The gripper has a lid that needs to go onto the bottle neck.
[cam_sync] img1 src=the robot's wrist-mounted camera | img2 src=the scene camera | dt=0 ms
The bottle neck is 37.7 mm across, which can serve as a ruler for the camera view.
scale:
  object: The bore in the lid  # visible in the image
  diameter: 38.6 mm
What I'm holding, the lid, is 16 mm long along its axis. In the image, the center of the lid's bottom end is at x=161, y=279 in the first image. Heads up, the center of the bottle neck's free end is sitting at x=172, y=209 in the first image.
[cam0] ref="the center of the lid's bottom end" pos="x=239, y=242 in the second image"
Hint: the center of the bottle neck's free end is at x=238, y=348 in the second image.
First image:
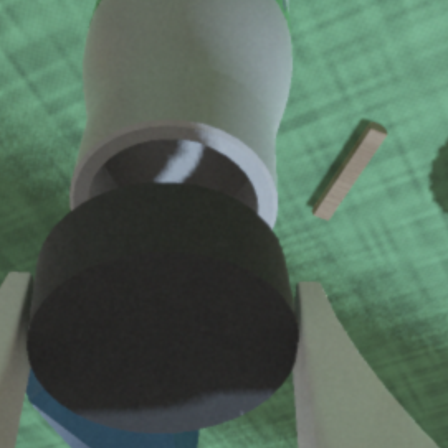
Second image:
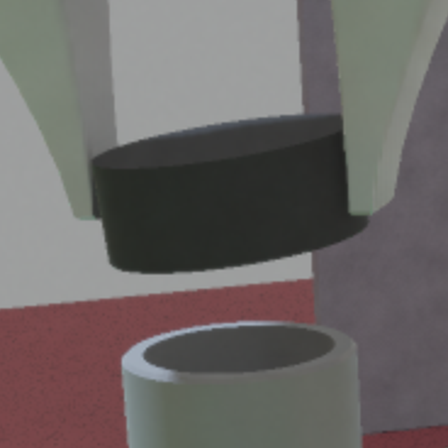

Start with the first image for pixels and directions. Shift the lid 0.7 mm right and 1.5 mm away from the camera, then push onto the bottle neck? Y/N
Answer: No. That move goes the wrong way. Tilt the lid's tail end 5 degrees left, pivoting on its leading end. Shift the lid 0.7 mm right and 1.5 mm toward the camera. Then guide it straight on.
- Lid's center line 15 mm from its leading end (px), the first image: x=163, y=347
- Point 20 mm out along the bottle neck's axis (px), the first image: x=164, y=287
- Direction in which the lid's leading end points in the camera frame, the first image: [-0.02, -0.67, 0.74]
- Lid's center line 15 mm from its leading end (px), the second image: x=224, y=147
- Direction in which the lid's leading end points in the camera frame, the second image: [0.15, 0.93, 0.33]
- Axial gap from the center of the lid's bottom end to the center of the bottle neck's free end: 16.8 mm
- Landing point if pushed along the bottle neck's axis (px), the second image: x=246, y=346
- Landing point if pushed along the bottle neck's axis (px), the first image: x=168, y=215
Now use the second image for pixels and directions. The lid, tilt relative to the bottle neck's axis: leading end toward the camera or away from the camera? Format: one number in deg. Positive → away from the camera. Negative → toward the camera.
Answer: -1
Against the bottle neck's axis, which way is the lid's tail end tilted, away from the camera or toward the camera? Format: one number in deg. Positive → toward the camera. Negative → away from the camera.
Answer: -1
